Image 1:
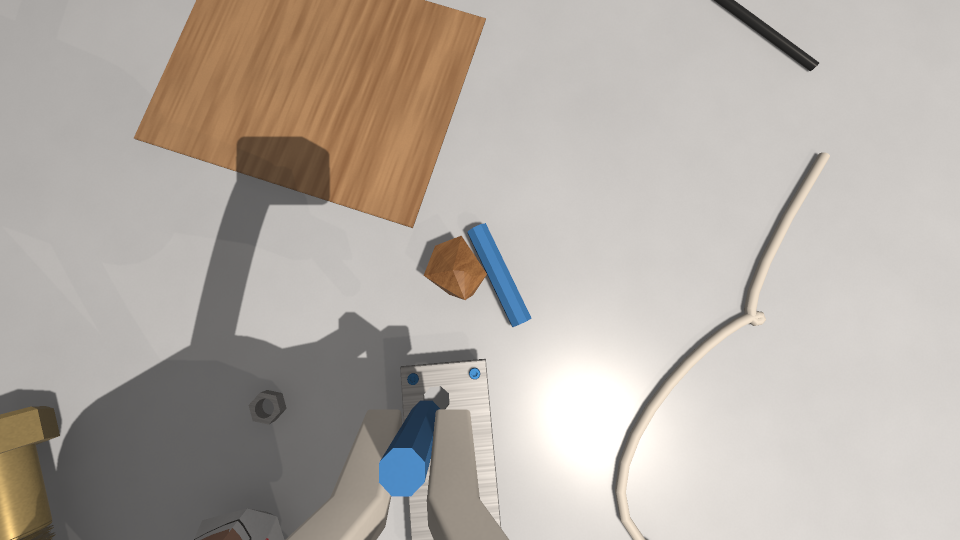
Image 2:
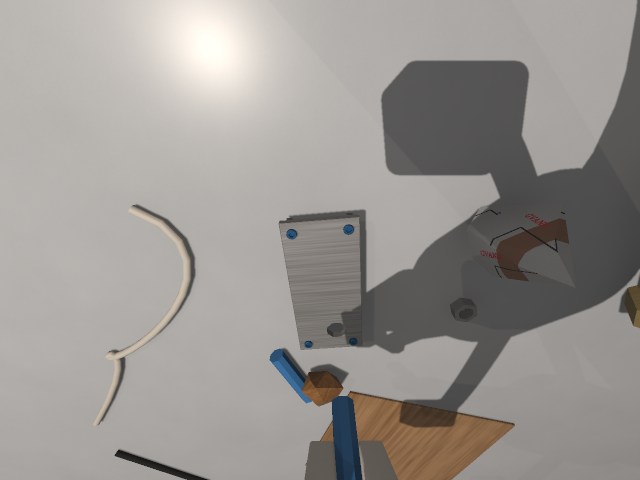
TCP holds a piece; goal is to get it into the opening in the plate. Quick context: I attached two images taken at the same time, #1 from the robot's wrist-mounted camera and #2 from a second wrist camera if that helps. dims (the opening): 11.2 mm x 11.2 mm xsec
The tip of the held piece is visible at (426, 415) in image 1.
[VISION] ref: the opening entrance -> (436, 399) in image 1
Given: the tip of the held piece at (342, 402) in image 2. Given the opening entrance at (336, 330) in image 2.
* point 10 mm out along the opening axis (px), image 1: (434, 404)
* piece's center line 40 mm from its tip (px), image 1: (408, 456)
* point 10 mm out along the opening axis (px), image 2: (337, 343)
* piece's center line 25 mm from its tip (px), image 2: (347, 467)
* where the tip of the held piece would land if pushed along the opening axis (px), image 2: (336, 333)
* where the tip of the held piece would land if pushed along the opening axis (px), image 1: (435, 392)
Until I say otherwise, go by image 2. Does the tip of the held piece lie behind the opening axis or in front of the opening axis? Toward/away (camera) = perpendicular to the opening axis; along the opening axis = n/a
behind
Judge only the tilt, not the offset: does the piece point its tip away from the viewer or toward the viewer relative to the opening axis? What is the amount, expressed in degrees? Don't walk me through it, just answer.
0°
